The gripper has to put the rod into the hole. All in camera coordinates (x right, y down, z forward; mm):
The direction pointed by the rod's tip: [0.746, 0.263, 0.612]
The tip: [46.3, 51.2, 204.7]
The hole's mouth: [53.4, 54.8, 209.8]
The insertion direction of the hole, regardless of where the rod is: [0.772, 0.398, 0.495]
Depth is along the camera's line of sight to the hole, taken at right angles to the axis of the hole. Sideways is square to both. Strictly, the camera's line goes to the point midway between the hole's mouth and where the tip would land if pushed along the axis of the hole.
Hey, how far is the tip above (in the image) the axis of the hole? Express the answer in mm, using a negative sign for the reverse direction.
-0.2

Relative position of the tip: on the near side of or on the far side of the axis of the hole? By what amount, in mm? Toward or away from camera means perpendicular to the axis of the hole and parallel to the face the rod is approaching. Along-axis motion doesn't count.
0.4 mm to the near side

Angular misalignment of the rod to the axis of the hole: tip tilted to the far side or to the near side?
Far side

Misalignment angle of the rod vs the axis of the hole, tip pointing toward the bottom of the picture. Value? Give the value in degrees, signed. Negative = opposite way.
-8
